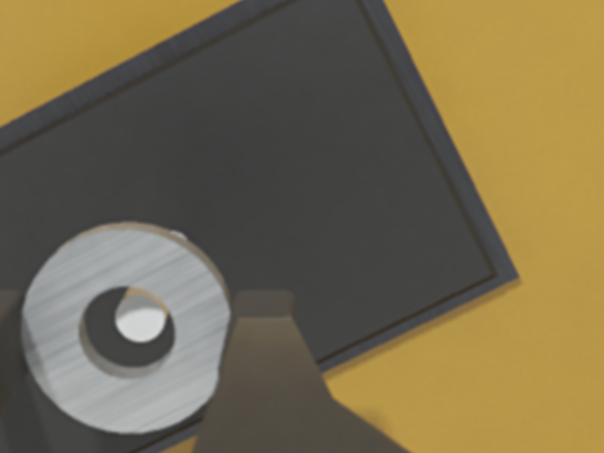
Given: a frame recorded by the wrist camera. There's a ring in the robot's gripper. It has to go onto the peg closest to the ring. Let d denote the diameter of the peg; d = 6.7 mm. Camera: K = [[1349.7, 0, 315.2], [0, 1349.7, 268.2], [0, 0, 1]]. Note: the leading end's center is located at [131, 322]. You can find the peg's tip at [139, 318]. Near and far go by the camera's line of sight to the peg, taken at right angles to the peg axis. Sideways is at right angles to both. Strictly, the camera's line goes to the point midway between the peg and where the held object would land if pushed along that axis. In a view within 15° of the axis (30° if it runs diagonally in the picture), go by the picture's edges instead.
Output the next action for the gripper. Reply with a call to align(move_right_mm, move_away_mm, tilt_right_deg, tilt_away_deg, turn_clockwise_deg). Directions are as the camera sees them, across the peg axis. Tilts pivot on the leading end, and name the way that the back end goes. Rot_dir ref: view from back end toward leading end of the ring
align(0.7, -0.1, 0, 0, 0)
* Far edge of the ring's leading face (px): [90, 410]
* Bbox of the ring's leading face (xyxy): [30, 222, 234, 419]
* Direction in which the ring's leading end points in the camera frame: [0.00, -0.24, 0.97]
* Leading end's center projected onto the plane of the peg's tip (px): [135, 316]
